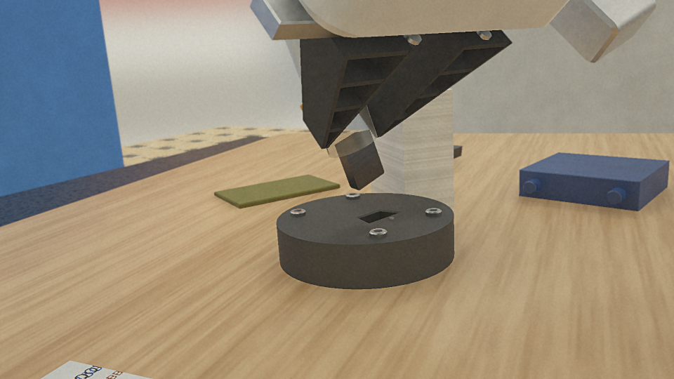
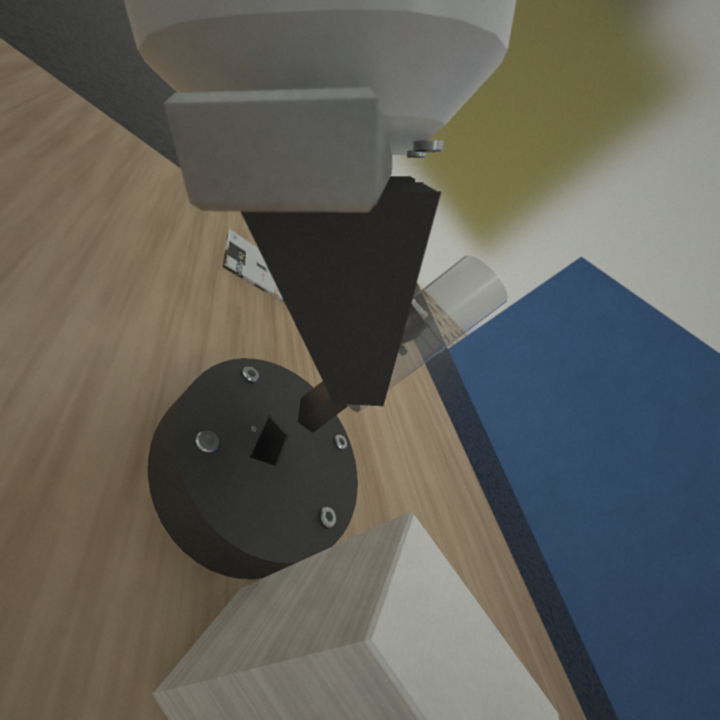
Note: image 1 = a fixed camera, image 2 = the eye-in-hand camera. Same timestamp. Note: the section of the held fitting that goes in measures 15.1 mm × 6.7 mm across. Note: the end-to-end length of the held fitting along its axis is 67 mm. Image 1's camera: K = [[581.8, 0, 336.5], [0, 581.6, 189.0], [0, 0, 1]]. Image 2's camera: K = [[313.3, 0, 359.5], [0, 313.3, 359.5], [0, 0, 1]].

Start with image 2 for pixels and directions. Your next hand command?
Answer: Tilt the held fitting's rear end 17.4 degrees closer to the camera, pivoting on its tip. Shift the held fitting 3.8 mm closer to the camera. Then guide it straight in.
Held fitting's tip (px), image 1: [366, 181]
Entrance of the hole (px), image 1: [376, 215]
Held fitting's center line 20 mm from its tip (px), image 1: [349, 134]
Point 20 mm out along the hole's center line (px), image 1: [374, 165]
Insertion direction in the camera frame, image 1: [0.06, 0.97, 0.24]
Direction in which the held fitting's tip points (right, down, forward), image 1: [0.34, 0.88, 0.33]
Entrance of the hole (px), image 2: [272, 442]
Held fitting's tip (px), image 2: [305, 416]
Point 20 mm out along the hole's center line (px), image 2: [311, 411]
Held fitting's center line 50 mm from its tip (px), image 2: [434, 317]
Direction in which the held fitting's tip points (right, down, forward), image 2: [-0.78, 0.61, 0.13]
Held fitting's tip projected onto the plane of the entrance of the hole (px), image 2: [279, 436]
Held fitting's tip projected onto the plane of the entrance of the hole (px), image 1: [368, 216]
